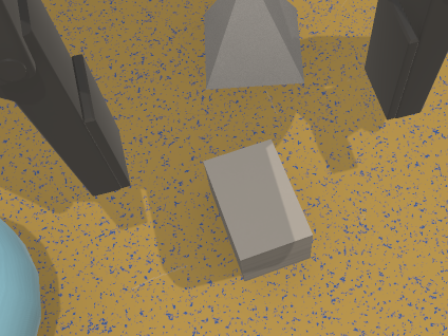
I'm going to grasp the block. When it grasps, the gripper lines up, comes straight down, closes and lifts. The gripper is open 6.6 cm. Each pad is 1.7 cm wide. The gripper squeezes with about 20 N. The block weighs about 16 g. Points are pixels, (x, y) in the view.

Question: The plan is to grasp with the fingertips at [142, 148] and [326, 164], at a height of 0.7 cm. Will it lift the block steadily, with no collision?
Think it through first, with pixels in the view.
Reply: Way in: clear.
The fingers overlap it by 1.3 cm from their tips.
They meet a corner or a slope.
That's too steep for friction to hold.
Answer: No.
